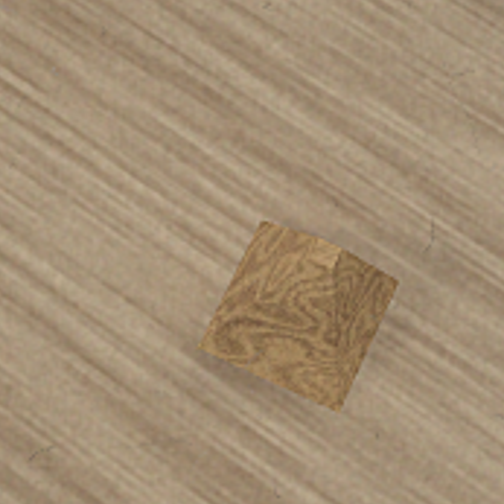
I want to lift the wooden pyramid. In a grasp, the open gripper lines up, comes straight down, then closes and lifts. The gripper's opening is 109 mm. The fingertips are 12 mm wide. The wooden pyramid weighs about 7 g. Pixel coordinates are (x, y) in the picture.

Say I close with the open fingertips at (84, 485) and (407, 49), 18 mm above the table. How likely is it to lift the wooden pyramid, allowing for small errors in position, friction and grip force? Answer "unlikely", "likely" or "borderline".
borderline
